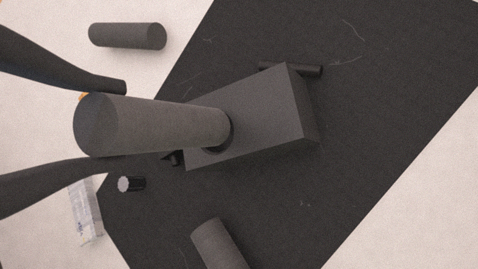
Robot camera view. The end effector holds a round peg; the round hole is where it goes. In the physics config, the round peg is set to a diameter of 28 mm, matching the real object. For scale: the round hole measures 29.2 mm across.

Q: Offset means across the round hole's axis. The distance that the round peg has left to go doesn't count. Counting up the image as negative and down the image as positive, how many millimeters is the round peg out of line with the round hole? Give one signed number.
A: -3.8 mm

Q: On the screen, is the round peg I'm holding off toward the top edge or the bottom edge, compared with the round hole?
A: top

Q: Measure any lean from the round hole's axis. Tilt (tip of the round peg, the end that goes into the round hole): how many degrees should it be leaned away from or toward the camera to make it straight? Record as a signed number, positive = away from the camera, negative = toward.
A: -5.2°

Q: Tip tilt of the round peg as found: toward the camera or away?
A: As found, the tip is tilted 5.2° away from the camera.

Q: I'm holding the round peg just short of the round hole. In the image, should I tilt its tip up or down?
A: Down

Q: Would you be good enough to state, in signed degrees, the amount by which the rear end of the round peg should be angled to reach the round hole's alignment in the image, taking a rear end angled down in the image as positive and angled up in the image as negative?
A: -6.5°
